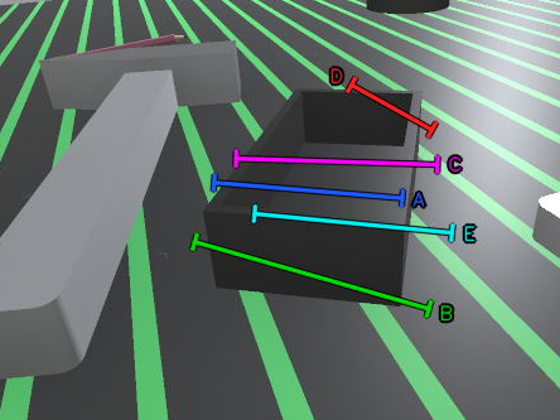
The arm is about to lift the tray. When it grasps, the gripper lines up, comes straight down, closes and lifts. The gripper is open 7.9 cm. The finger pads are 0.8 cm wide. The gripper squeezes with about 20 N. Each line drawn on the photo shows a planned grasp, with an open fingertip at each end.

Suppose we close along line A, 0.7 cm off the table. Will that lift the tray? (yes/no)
no
